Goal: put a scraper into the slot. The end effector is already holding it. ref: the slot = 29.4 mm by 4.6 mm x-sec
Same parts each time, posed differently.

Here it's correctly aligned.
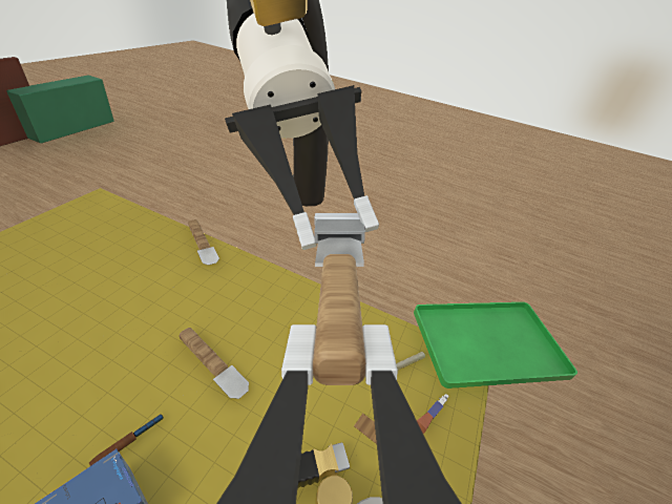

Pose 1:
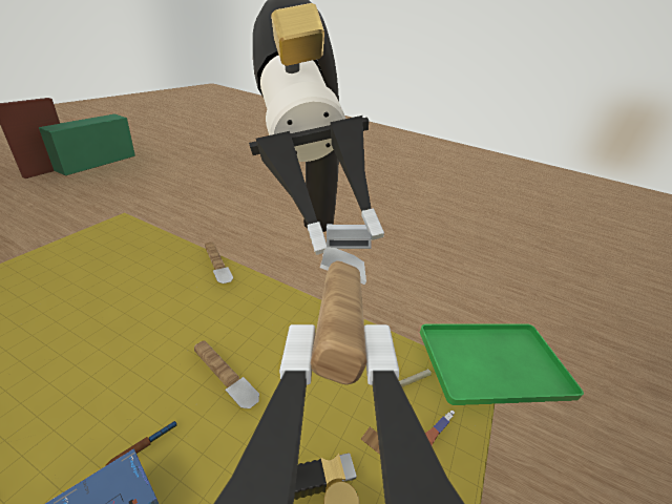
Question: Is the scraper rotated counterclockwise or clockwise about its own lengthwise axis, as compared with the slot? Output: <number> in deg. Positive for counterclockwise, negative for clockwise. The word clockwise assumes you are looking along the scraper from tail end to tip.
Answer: -21.5
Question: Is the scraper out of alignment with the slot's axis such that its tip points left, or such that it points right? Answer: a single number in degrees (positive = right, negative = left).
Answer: 0.2
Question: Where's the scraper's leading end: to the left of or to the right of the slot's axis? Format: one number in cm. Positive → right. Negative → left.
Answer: -0.3
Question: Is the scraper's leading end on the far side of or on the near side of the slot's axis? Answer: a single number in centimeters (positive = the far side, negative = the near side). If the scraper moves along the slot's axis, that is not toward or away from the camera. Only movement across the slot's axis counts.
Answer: -0.2
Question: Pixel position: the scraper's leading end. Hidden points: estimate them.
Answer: (344,252)
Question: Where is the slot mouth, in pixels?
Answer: (348,243)
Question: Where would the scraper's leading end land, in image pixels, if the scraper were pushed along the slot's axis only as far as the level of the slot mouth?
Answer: (344,241)

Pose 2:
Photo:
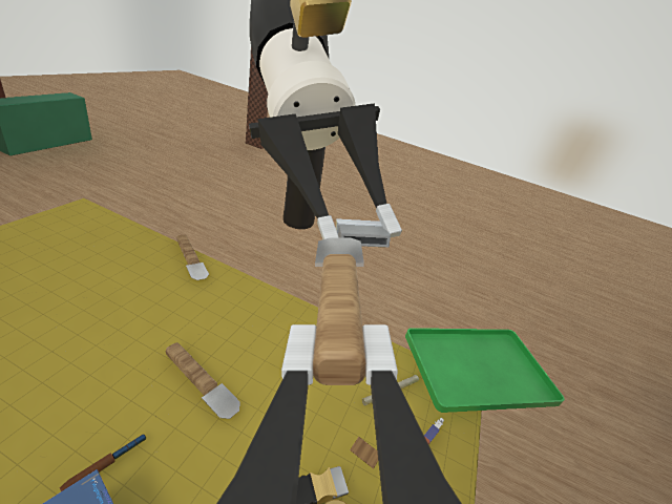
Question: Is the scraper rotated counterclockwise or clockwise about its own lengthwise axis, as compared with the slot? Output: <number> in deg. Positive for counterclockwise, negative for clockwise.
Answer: 4.1
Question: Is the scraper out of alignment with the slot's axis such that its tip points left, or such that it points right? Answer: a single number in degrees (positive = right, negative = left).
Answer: 4.9
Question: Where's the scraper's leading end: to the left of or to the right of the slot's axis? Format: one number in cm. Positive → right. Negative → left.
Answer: -1.6
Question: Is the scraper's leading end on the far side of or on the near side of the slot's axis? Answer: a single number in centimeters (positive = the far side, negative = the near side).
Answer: -0.8
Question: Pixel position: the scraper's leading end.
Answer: (339,238)
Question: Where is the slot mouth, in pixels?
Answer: (365,240)
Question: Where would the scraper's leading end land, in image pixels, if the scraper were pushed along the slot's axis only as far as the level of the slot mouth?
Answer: (339,237)

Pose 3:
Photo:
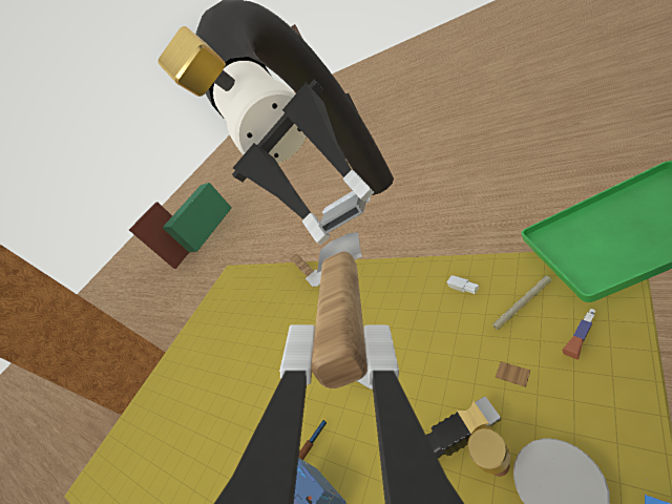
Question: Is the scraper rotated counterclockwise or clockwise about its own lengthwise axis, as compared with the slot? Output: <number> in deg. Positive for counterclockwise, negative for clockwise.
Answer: -6.8
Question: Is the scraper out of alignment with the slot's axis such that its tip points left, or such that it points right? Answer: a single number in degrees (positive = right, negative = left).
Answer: -6.8
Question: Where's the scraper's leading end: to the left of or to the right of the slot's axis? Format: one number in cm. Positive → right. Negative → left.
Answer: 0.4
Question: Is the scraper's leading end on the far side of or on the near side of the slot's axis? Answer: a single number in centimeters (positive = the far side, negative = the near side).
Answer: 0.4
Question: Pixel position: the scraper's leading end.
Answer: (339,238)
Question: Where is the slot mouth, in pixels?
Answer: (340,219)
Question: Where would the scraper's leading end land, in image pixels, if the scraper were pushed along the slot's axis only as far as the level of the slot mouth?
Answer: (344,225)

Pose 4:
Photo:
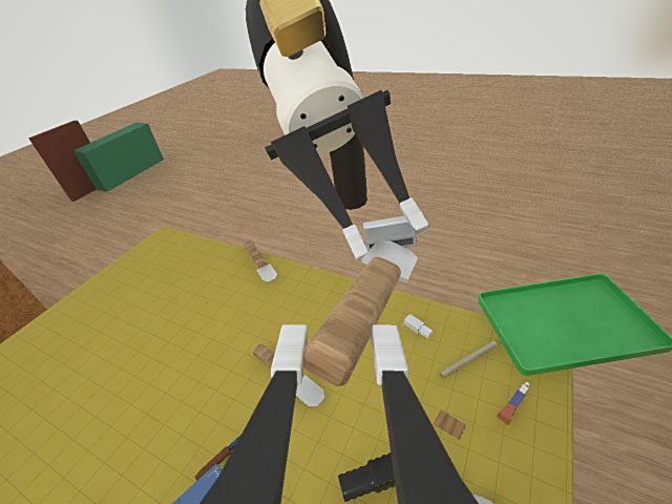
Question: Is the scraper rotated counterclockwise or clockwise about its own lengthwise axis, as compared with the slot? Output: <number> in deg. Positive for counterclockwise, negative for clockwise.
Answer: -29.7
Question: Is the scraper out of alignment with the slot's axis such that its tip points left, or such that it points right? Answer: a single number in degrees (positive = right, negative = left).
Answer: 15.4
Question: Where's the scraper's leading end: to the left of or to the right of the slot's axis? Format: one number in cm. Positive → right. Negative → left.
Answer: 0.5
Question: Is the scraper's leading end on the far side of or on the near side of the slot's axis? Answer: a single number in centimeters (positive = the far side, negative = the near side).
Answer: -0.1
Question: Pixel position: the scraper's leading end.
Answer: (399,246)
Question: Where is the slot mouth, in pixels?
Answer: (391,244)
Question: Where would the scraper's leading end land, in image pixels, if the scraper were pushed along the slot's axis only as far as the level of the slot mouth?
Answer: (398,240)
